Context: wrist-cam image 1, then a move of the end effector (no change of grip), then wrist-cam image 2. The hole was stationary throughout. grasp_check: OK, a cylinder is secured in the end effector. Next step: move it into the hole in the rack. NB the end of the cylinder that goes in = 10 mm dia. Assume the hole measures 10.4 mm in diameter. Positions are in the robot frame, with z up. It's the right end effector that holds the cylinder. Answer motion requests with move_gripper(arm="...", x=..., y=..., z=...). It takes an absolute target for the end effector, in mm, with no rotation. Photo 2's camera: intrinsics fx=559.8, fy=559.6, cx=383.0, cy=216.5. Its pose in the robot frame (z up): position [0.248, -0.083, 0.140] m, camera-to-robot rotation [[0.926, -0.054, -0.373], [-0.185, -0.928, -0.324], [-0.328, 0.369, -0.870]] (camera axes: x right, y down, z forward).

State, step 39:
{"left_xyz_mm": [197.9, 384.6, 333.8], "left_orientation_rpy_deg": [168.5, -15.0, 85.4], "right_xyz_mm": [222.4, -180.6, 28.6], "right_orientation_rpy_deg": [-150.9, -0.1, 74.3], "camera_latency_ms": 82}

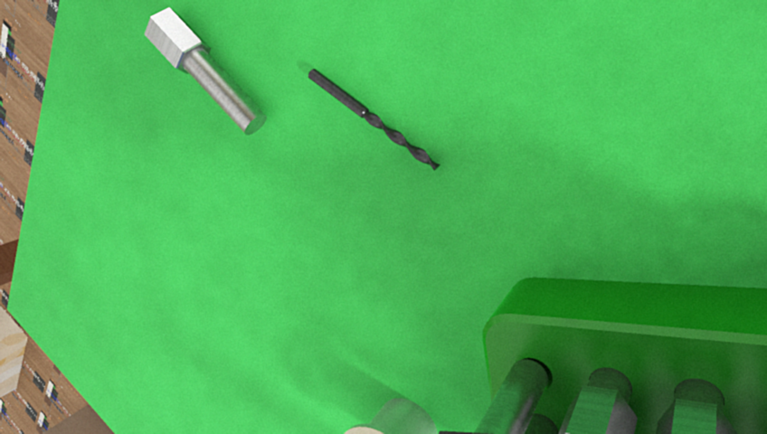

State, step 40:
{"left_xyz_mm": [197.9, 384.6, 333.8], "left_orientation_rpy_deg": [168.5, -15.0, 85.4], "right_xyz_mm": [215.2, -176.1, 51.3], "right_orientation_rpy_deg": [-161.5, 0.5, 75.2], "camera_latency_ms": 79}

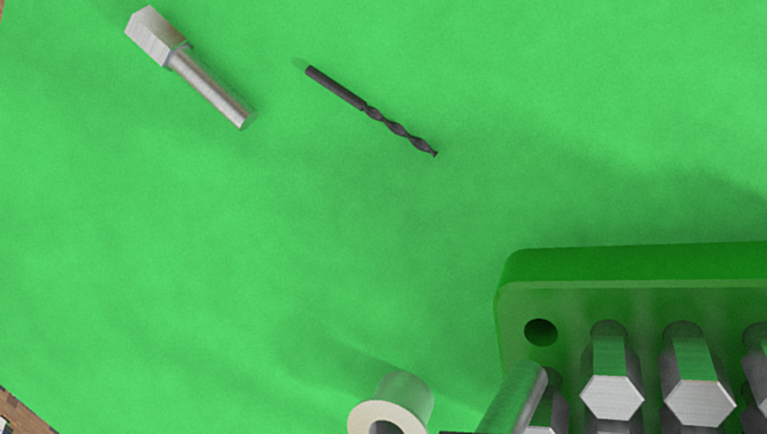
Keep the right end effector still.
move_gripper(arm="right", x=215.2, y=-176.1, z=51.3)
